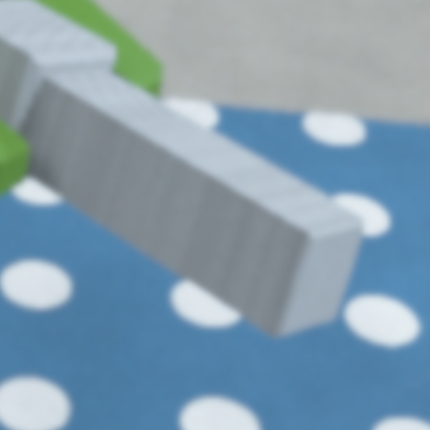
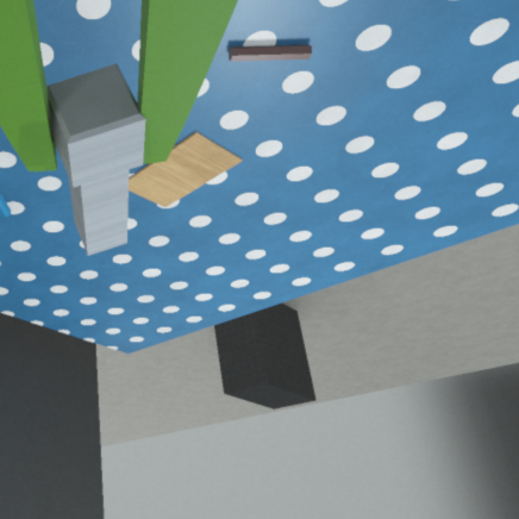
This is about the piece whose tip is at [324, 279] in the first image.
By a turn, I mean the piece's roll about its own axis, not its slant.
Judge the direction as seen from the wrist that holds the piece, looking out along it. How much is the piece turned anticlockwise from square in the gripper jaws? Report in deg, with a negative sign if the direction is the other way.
17

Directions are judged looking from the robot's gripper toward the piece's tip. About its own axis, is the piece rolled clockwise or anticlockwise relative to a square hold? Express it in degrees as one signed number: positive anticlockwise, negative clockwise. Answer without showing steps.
17
